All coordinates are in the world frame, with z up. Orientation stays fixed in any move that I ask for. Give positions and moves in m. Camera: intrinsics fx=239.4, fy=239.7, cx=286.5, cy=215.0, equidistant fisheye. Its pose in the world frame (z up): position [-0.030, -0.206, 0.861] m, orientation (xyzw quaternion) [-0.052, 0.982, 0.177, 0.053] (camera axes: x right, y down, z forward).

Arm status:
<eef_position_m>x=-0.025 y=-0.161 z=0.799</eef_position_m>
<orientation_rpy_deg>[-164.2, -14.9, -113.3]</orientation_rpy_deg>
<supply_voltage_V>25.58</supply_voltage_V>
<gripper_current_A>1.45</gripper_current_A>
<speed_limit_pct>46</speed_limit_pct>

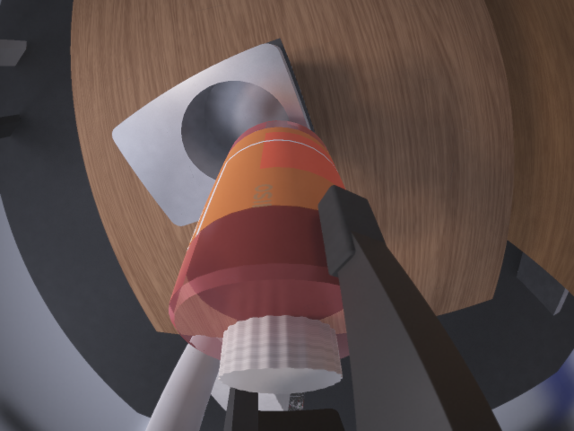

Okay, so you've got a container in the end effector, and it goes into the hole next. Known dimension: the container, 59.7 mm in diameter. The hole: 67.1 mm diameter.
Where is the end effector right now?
x=-0.025 y=-0.161 z=0.799
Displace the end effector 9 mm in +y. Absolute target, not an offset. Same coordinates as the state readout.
x=-0.025 y=-0.152 z=0.799
